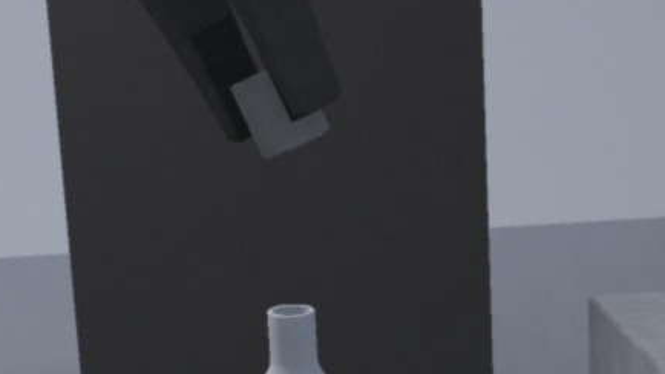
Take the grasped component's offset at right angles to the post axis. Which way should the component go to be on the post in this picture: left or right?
left
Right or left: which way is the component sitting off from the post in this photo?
right
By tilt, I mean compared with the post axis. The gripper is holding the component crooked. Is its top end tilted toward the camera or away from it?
away
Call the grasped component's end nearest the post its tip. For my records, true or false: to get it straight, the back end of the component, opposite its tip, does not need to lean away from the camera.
True
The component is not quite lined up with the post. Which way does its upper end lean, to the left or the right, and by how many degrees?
To the left, 21.1°
